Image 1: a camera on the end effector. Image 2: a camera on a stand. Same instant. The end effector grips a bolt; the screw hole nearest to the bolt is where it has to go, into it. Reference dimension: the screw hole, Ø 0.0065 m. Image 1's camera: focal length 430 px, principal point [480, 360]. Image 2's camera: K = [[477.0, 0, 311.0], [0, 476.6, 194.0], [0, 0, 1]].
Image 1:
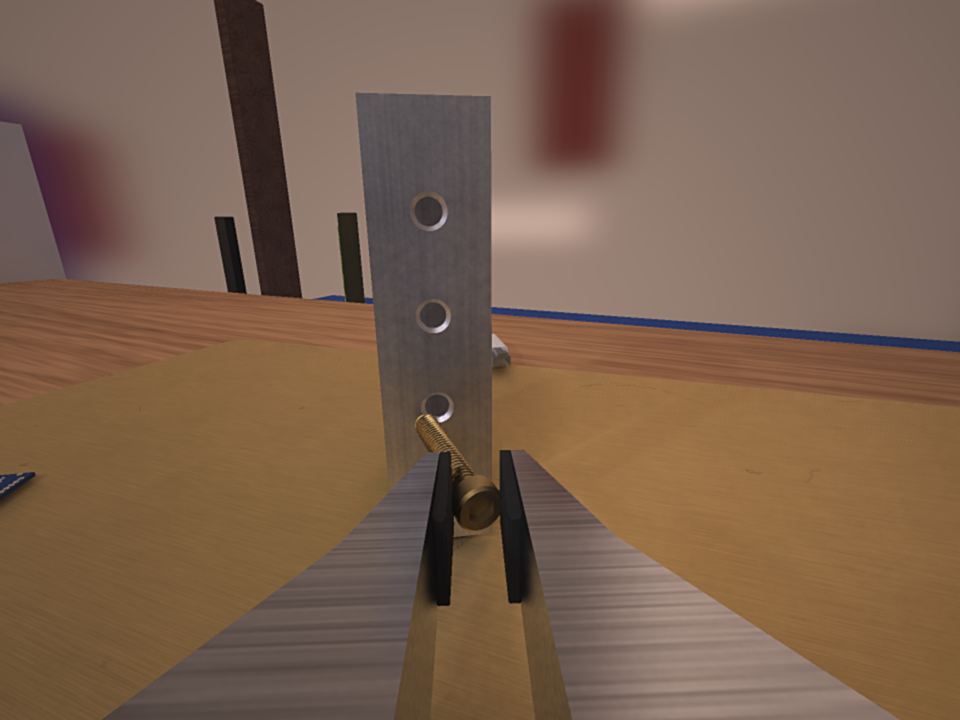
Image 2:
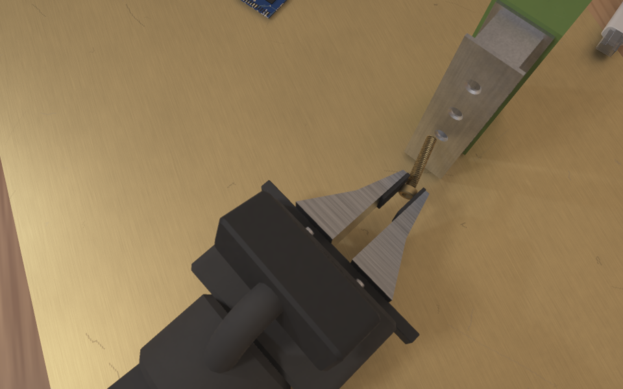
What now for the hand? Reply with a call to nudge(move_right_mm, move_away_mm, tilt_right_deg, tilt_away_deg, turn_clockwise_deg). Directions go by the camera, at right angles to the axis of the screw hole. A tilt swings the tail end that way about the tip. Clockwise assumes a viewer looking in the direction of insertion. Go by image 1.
nudge(3.3, -3.1, -15, -1, 0)
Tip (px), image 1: [425, 423]
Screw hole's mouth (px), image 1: [437, 407]
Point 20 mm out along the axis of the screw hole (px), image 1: [440, 444]
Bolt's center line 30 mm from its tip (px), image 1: [466, 487]
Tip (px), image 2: [431, 138]
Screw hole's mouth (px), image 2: [441, 135]
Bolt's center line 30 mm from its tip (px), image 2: [411, 183]
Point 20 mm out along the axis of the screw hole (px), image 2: [419, 160]
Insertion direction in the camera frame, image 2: [0.65, -0.71, 0.28]
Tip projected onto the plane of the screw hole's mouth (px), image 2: [434, 134]
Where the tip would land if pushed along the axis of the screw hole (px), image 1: [425, 419]
